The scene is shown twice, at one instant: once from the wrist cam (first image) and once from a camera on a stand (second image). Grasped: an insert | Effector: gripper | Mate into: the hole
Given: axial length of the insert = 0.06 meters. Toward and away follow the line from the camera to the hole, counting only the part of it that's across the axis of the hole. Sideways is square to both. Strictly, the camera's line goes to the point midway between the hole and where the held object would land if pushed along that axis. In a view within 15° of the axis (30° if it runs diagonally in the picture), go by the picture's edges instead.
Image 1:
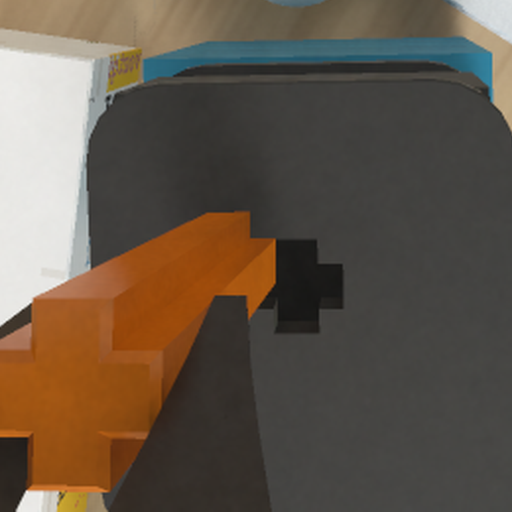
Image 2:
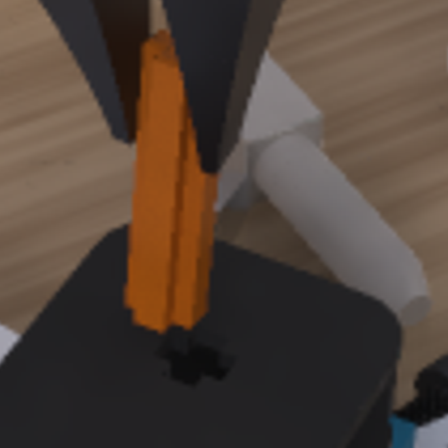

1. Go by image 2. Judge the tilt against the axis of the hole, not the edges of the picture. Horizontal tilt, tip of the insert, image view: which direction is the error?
Left

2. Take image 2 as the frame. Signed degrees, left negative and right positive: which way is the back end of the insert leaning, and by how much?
+4°

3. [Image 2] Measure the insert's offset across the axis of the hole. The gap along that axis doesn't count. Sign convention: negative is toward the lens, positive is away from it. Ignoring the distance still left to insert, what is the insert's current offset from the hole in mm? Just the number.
9

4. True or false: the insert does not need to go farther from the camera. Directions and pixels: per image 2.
True

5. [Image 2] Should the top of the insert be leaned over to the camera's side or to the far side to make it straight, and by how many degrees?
To the camera's side, 9 degrees.

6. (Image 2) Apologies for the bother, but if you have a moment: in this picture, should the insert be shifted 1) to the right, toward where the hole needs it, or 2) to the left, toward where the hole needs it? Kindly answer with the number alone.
1

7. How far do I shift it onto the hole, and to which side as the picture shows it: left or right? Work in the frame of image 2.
6 mm to the right
